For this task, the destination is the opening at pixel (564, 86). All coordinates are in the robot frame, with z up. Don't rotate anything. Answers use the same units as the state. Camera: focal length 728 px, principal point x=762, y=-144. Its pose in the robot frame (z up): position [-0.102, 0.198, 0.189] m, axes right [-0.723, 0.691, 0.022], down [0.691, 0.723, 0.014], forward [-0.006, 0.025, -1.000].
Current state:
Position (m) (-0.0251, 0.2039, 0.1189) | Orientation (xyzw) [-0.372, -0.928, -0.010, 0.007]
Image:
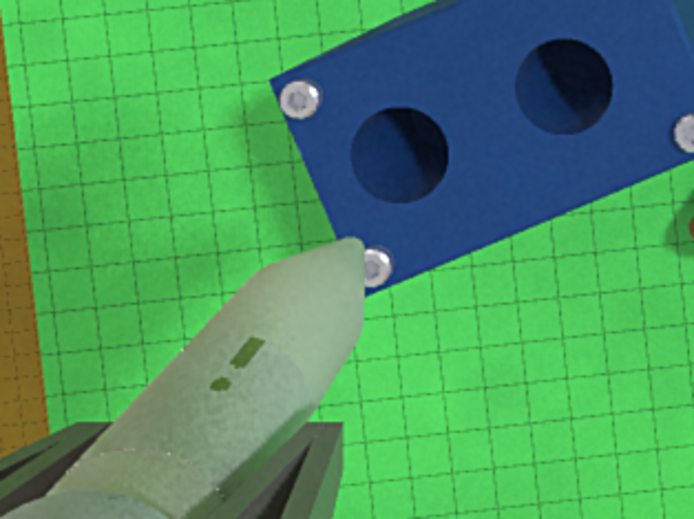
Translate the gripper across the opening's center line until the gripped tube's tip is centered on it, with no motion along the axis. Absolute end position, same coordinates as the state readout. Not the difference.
(-0.0492, 0.2102, 0.1189)
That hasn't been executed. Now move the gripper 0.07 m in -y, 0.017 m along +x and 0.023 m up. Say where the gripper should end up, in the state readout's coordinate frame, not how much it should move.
(-0.0081, 0.1339, 0.1419)
